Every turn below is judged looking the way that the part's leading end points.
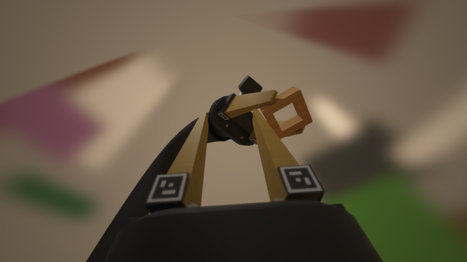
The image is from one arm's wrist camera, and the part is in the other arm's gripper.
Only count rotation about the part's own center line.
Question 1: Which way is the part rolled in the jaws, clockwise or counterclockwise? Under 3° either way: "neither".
counterclockwise

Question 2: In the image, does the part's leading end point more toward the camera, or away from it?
toward

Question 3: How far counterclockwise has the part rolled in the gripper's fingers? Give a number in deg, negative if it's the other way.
+16
